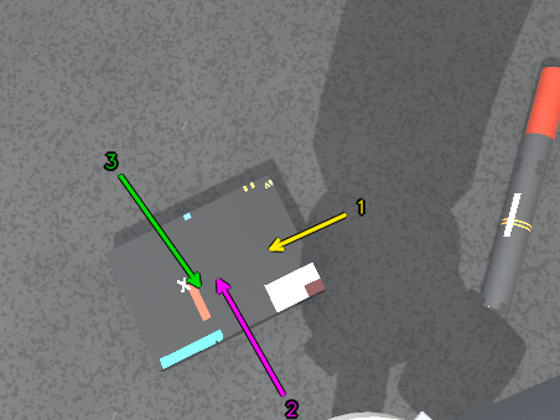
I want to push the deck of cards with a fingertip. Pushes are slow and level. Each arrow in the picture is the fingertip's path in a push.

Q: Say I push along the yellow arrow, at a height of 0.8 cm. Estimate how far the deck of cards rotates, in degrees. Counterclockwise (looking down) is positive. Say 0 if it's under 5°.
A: 0
